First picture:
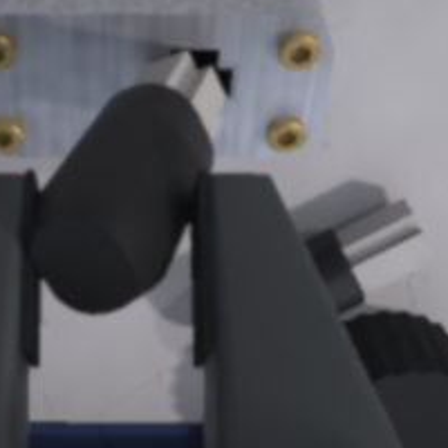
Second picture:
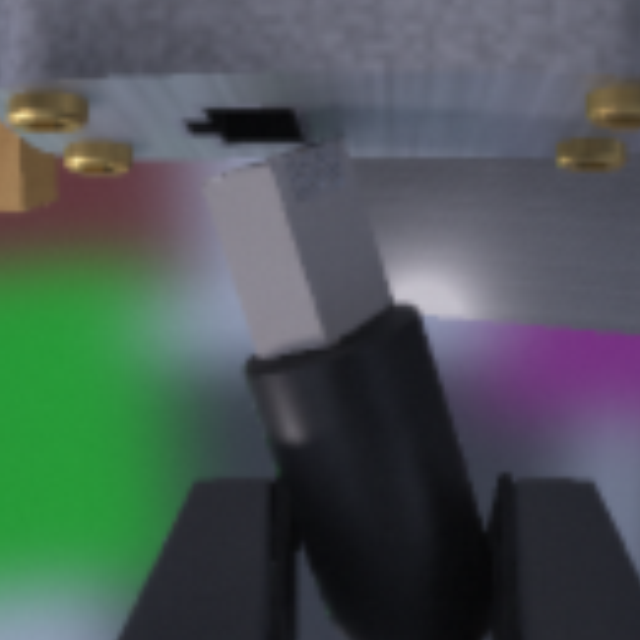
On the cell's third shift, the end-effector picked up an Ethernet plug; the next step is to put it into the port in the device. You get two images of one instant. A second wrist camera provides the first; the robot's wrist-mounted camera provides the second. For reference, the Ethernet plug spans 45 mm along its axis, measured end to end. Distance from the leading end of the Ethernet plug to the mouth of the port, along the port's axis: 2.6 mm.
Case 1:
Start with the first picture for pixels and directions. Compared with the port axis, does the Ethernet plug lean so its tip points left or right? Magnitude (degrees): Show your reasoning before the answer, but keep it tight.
Tip at (184, 93)
30 mm back along its center line: (124, 197)
If it were straight, that would be at (198, 256)
The difference has a component of 66.2 px left
At about 8.71 px/mm, that's 66.2 / 8.71 = 7.6 mm
Its back end leans asin(7.6 / 30) = 15° that way, so its tip points right
=> right, 15°
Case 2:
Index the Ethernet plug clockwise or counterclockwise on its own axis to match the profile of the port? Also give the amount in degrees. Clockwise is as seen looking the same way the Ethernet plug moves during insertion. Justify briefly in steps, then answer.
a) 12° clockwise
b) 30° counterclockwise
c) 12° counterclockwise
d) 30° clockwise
Across its tip, its midline runs from (166, 57) to (201, 128)
Matched to the port, that would run from (187, 55) to (181, 130)
So it's rolled about 30° counterclockwise
=> d
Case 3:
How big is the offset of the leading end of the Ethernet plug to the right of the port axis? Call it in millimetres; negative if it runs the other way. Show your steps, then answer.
Tip at (184, 93), port at (193, 82)
Gap along the axis ≈ 2.6 mm
Pushed straight in, it lands at (183, 82)
Its miss has a component of 10.0 px left
Scale that way ≈ 6.97 px/mm
Offset = 10.0 / 6.97 = 1.4 mm
=> -1.4
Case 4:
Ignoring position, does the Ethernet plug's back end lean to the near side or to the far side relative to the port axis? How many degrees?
near side, 18°
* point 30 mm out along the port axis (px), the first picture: (208, 240)
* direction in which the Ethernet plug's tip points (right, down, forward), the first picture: [0.29, -0.40, 0.87]
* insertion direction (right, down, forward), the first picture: [0.00, -0.65, 0.76]
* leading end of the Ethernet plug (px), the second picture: (274, 156)
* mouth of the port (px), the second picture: (256, 126)
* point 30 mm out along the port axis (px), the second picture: (253, 502)
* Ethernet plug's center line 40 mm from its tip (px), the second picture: (416, 602)
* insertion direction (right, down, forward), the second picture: [0.00, -1.00, 0.02]
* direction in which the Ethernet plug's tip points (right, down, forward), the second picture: [-0.29, -0.93, -0.24]
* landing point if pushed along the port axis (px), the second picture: (274, 125)
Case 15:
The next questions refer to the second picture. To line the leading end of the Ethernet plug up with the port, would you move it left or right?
left
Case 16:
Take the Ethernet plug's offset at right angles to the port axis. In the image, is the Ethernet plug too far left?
No
